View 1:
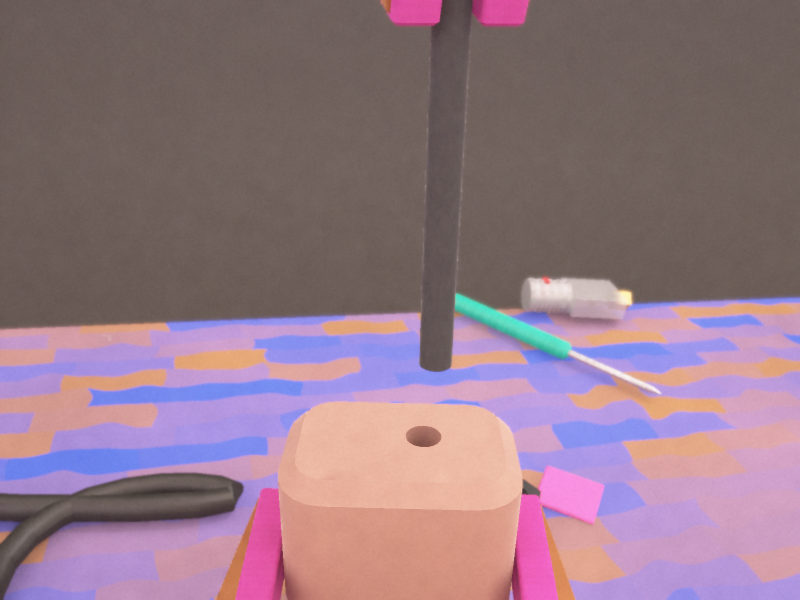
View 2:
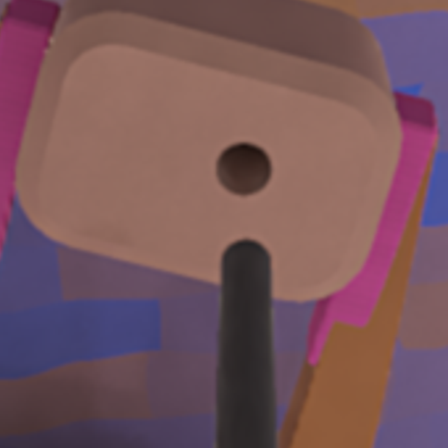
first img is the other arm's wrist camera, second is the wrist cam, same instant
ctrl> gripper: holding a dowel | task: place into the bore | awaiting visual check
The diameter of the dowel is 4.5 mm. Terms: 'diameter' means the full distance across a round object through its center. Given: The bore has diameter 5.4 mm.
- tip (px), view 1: (435, 363)
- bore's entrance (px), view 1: (423, 436)
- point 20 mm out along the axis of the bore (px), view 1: (428, 317)
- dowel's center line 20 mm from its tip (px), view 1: (441, 225)
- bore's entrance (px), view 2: (243, 169)
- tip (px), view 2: (246, 262)
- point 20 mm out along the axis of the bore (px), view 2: (243, 251)
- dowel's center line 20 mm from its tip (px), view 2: (246, 365)
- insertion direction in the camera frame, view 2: [0.01, -0.27, 0.96]
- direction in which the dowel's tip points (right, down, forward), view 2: [0.01, -0.27, 0.96]
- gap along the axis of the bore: 14.5 mm
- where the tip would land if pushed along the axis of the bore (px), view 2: (246, 202)
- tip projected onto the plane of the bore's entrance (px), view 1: (431, 449)

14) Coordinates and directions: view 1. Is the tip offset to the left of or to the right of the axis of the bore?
right

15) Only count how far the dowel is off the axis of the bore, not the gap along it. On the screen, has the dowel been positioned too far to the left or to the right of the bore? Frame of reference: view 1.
It has been positioned too far to the right.

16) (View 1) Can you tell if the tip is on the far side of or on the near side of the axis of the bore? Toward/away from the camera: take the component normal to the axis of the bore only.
near side

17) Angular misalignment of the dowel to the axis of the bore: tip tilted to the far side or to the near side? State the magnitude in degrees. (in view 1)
0 deg

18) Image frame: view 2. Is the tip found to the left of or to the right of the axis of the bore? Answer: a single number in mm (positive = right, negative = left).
0.2
